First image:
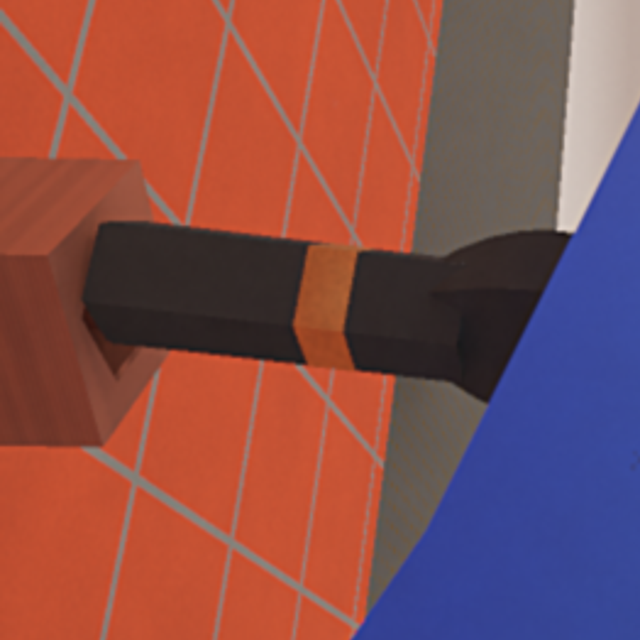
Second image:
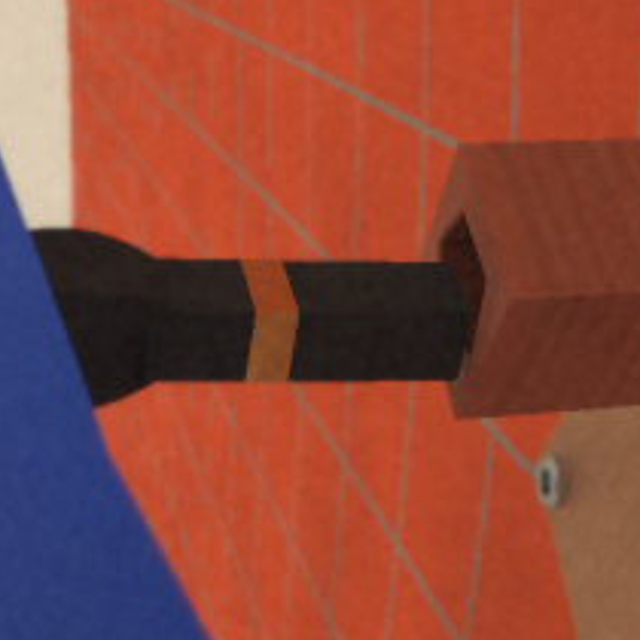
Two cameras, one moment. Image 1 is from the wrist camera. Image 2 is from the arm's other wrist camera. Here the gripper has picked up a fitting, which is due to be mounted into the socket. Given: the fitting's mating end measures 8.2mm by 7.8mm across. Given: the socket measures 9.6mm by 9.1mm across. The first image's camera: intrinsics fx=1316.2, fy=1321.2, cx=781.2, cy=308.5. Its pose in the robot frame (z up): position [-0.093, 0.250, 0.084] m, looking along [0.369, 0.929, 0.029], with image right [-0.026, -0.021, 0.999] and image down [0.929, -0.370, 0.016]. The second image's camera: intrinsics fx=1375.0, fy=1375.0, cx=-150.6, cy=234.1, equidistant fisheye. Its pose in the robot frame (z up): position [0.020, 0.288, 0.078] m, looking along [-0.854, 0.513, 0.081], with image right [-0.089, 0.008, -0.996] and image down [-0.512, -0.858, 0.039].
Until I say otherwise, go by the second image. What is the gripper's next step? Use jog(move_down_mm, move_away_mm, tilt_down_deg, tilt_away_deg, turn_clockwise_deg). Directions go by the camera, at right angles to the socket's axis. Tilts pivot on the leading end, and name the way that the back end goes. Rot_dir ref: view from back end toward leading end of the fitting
jog(-2.7, -1.3, 3, 6, 10)
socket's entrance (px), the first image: x=121, y=299
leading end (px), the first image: x=111, y=275
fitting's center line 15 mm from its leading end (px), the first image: x=352, y=303
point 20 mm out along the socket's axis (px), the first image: x=431, y=304
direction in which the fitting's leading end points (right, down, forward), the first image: [-0.99, -0.12, -0.07]
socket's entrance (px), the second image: x=458, y=283
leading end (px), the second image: x=446, y=324
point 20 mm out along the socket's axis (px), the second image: x=176, y=297
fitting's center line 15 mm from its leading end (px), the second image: x=244, y=324
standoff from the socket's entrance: 1 mm
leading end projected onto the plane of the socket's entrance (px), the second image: x=454, y=323
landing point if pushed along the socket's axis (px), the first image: x=102, y=275

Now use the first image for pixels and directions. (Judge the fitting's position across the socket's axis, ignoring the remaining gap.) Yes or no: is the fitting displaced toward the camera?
Yes
